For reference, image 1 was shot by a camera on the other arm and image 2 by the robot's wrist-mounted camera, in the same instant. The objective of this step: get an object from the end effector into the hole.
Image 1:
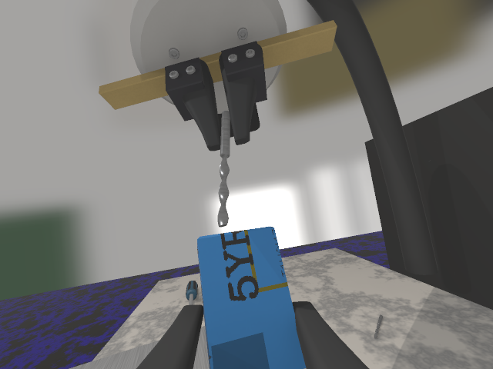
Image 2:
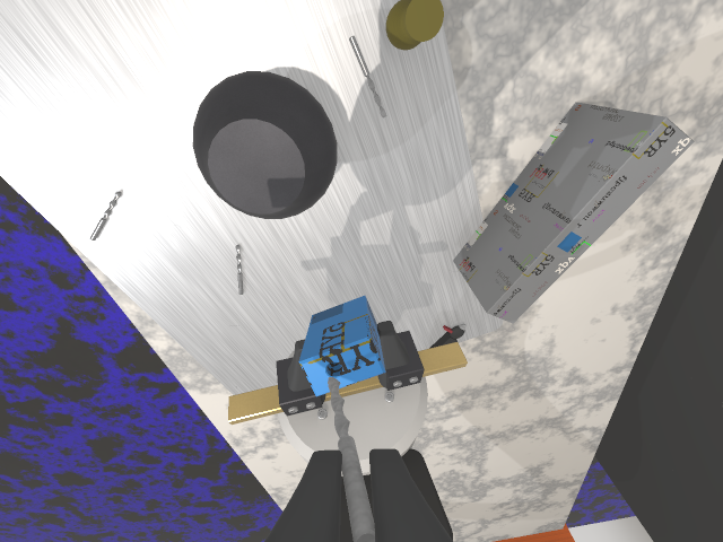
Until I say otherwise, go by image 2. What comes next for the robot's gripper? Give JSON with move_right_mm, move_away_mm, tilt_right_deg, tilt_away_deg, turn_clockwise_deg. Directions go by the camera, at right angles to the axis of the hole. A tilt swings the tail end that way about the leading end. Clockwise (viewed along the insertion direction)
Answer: {"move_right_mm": 0.0, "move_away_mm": -1.5, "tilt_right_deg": -8, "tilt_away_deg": 7, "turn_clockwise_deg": 0}
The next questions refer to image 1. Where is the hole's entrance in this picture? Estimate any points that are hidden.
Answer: (225, 236)
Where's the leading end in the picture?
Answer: (222, 225)
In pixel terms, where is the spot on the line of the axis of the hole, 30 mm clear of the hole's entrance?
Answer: (214, 161)
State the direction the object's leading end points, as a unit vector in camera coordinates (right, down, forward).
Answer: [0.01, 0.89, -0.45]
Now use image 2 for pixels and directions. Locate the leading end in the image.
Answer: (333, 380)
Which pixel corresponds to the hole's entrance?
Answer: (334, 370)
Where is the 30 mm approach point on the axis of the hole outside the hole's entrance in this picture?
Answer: (328, 441)
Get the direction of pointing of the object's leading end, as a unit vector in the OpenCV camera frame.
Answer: [-0.17, -0.16, 0.97]
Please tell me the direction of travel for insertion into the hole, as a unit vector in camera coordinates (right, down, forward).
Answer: [-0.02, -0.27, 0.96]
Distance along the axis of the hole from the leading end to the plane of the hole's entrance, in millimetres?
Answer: 3.5 mm
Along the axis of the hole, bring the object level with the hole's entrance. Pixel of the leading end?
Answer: (334, 374)
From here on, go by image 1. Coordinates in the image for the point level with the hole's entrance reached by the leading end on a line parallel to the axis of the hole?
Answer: (224, 236)
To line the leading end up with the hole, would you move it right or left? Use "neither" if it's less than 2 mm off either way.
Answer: neither
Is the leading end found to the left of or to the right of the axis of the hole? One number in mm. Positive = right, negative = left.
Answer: -0.5
